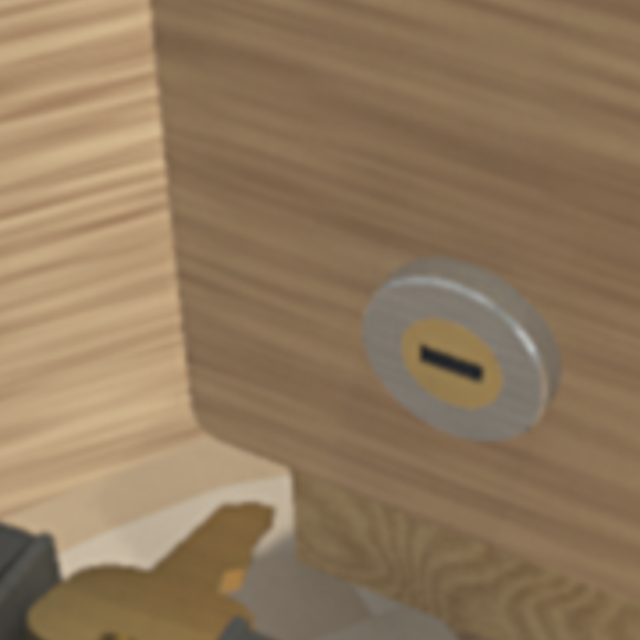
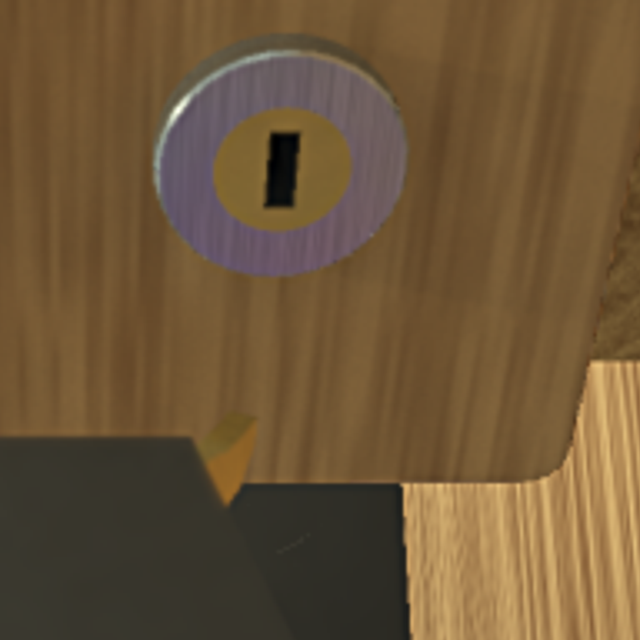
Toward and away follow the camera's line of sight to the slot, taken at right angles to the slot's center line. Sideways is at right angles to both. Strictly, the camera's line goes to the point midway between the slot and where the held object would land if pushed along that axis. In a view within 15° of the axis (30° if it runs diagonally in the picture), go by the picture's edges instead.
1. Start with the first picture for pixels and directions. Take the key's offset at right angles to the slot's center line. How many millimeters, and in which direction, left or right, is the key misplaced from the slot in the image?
6.9 mm, left
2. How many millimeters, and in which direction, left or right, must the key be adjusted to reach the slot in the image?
6.9 mm, right
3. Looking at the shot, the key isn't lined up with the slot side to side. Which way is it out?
Left
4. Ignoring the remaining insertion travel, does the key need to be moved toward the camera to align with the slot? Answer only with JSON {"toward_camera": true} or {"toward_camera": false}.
{"toward_camera": false}
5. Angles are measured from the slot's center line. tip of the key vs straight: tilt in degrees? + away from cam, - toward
+26.9°
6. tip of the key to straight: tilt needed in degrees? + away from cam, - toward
-26.9°
